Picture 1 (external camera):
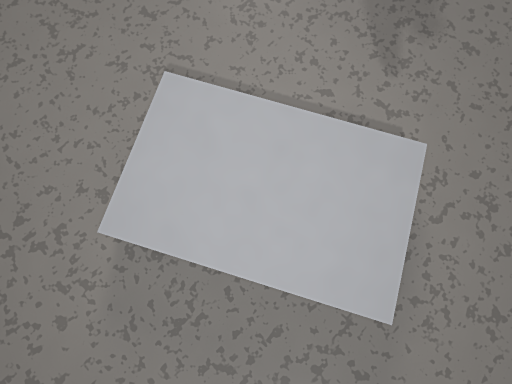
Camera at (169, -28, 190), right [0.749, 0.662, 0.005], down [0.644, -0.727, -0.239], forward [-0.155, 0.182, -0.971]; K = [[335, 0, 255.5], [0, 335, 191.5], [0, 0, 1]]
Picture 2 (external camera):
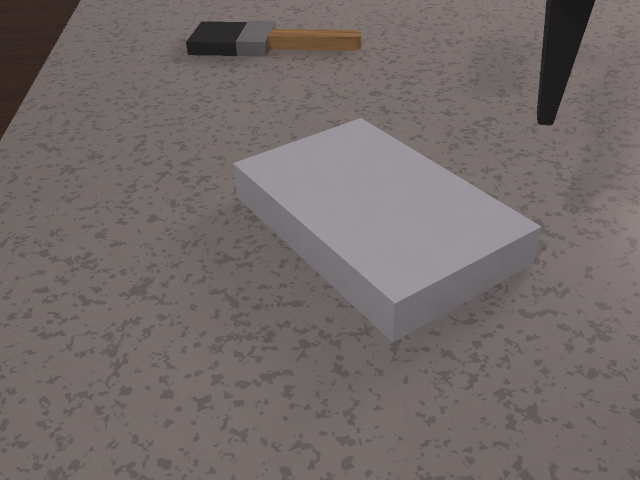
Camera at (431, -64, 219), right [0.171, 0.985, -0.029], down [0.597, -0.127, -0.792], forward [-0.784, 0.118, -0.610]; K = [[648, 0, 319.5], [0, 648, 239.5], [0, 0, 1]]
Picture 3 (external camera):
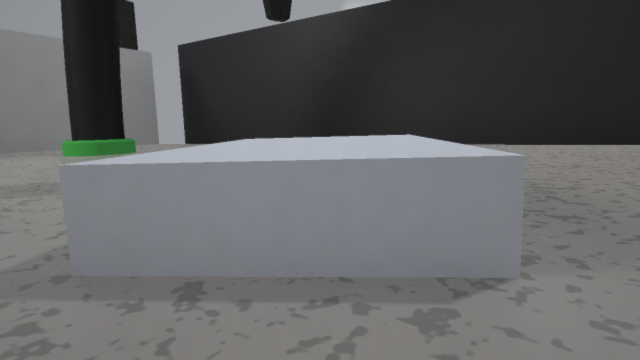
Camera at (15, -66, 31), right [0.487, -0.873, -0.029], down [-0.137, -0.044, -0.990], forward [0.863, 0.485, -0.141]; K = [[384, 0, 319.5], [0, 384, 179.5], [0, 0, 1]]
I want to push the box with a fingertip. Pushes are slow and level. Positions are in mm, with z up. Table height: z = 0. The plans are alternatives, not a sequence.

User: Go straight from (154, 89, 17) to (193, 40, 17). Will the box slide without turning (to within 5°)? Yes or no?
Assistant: No

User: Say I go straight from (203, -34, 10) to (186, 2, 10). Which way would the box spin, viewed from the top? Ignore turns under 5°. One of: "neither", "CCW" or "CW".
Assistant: CCW

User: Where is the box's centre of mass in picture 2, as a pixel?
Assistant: (374, 210)

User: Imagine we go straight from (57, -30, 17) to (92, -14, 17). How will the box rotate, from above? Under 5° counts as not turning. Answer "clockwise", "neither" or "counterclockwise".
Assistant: neither

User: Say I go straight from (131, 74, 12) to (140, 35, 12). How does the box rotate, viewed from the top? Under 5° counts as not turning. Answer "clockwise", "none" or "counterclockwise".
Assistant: none

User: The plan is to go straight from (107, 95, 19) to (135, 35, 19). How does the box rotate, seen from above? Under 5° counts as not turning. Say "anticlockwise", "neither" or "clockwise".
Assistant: neither

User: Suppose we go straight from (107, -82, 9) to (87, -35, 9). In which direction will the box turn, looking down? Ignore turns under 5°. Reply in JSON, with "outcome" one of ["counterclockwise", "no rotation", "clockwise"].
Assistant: {"outcome": "clockwise"}

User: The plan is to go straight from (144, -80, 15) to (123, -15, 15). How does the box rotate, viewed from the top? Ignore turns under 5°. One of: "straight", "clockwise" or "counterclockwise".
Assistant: clockwise

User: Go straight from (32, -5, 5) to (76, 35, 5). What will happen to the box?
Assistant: It slides, and turns clockwise by about 15° (seen from above).

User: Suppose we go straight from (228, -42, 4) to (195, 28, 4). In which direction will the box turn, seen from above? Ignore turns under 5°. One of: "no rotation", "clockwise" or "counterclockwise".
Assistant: counterclockwise

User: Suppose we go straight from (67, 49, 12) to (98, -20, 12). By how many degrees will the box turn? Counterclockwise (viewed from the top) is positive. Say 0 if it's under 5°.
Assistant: 31

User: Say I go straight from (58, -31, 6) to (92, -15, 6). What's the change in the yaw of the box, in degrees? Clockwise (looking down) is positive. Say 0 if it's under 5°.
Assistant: 0

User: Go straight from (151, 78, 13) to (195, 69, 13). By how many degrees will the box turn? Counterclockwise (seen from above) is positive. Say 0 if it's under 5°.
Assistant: -12
